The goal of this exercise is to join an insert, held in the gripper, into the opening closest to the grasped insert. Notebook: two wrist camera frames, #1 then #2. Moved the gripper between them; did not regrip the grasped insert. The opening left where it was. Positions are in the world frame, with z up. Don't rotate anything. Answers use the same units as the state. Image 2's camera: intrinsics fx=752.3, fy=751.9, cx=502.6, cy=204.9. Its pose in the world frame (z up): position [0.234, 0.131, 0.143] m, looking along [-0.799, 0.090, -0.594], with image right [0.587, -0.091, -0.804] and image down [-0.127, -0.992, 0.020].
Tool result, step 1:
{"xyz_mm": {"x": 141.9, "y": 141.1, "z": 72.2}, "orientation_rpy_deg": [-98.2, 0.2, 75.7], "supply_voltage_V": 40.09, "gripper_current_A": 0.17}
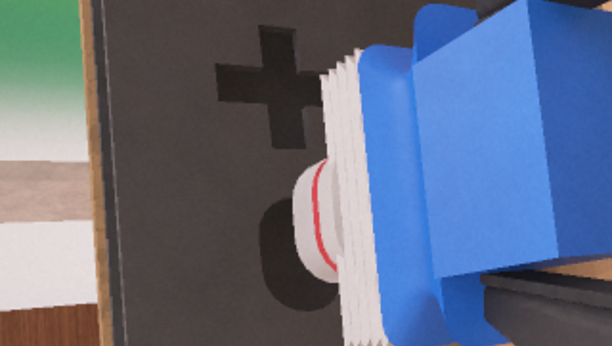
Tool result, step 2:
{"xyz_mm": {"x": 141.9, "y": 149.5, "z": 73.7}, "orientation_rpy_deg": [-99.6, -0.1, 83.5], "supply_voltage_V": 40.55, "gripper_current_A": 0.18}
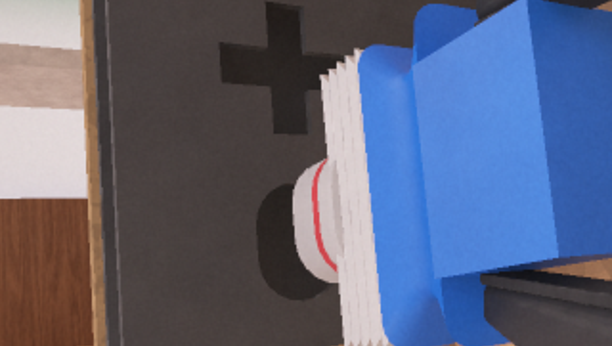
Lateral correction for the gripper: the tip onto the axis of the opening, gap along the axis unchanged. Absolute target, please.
{"x": 141.9, "y": 147.3, "z": 73.6}
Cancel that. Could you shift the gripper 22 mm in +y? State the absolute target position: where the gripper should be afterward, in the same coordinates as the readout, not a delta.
{"x": 141.9, "y": 171.5, "z": 73.7}
